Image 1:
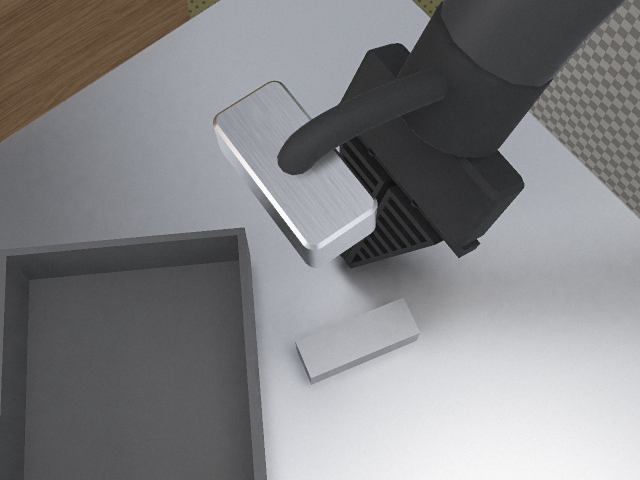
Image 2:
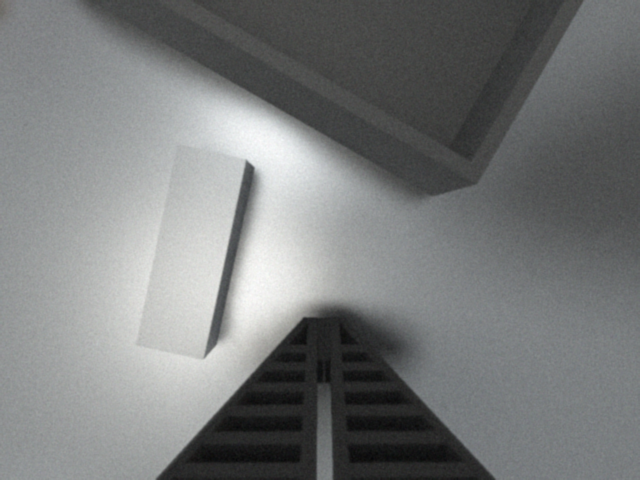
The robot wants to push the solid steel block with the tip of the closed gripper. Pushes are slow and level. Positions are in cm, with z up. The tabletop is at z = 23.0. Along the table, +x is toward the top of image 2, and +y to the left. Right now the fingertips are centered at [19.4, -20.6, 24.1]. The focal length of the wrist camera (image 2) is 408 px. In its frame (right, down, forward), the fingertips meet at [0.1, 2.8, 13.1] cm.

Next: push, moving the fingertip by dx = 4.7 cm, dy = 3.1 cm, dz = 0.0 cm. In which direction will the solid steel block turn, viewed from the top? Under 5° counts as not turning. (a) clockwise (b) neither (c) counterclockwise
c

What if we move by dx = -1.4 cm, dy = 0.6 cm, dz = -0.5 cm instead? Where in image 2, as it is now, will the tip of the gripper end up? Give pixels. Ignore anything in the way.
[305, 366]

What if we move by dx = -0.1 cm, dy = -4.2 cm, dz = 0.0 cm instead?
[455, 333]
